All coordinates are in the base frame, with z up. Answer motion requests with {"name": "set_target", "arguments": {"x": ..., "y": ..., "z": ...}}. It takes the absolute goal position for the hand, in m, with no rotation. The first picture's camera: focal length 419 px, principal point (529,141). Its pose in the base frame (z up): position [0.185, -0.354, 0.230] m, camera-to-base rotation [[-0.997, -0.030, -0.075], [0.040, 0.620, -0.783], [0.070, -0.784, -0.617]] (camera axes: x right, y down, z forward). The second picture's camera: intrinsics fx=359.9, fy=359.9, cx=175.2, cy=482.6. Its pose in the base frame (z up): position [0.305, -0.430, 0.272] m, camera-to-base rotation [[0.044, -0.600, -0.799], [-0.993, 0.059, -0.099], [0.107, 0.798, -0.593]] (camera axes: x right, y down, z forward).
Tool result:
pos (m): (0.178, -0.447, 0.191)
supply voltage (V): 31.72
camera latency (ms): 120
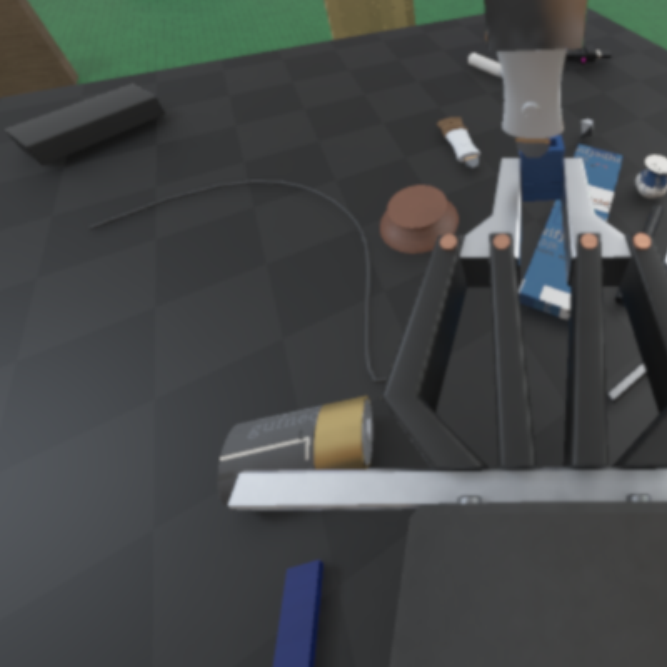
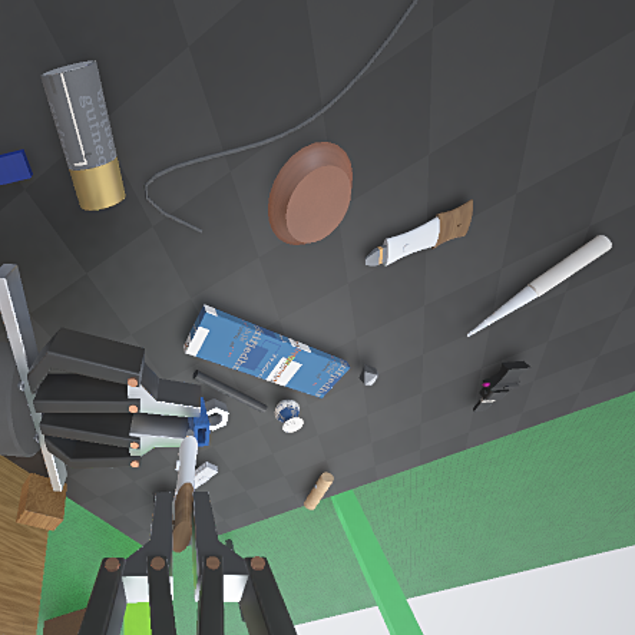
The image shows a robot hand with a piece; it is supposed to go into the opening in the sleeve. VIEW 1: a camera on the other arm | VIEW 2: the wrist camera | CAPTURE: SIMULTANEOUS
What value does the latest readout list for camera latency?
120 ms
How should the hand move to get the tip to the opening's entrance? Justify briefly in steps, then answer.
Now at (0.178, -0.447, 0.191)
Move by (-0.003, -0.007, 0.000)
x: 0.178 - 0.003 = 0.175
y: -0.447 - 0.007 = -0.454
z: 0.191 + 0.000 = 0.191
=> {"name": "set_target", "arguments": {"x": 0.175, "y": -0.454, "z": 0.191}}
